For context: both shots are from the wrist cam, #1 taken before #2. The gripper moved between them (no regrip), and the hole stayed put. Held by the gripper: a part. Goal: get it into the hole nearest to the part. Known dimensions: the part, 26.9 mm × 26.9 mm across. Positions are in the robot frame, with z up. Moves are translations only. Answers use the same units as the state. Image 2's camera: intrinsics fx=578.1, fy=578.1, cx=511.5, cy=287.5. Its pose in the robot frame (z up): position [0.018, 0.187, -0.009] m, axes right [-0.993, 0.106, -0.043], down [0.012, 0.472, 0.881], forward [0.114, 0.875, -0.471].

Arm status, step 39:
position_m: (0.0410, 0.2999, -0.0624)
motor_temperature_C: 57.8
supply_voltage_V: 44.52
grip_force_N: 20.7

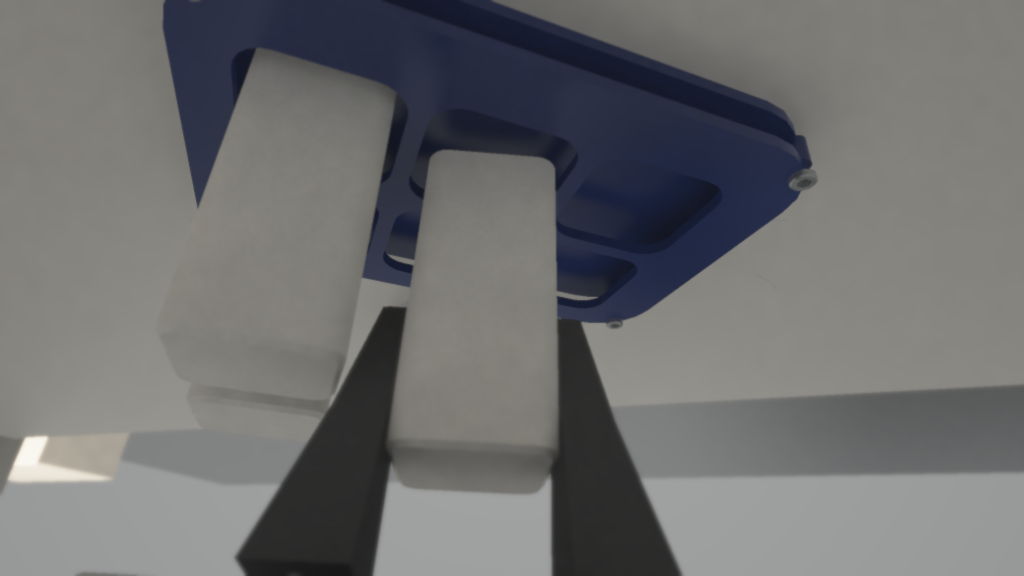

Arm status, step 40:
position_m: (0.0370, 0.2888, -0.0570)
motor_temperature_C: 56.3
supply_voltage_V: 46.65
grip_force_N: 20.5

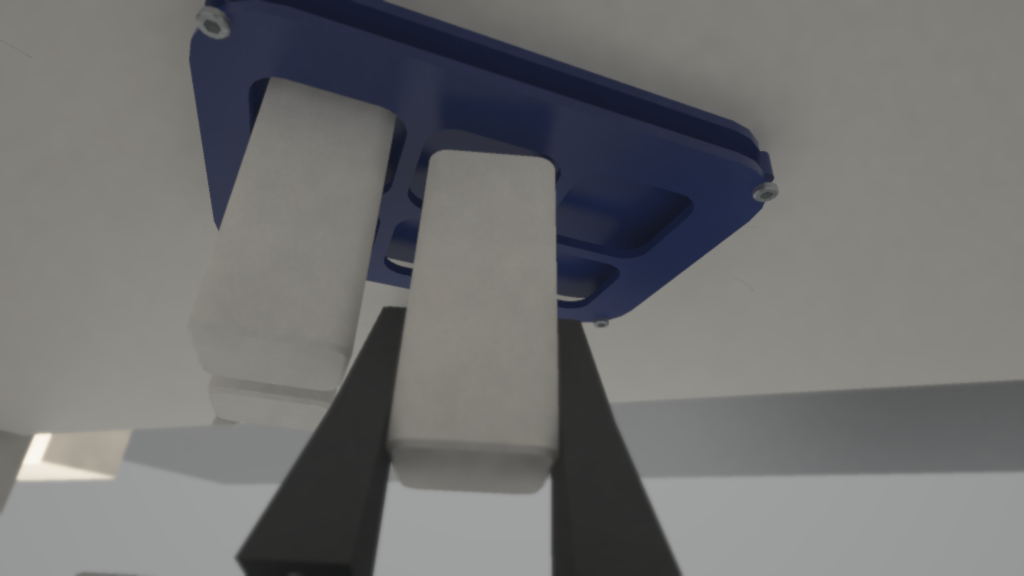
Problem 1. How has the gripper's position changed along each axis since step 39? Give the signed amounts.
(-0.0040, -0.0111, 0.0054)
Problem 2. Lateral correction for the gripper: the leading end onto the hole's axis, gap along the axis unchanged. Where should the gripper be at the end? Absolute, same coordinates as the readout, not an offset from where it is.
(0.0407, 0.2959, -0.0570)
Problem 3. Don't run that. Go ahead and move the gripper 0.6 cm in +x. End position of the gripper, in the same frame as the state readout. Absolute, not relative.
(0.0430, 0.2888, -0.0570)
